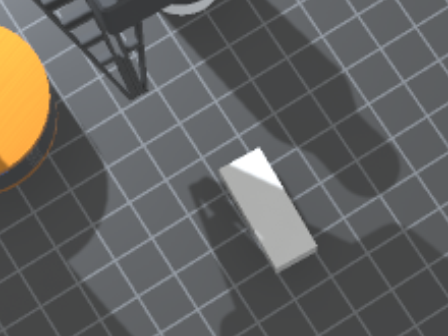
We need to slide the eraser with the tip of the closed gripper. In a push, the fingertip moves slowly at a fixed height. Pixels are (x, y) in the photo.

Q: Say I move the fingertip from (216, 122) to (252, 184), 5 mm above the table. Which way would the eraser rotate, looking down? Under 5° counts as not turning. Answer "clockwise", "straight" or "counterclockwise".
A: straight
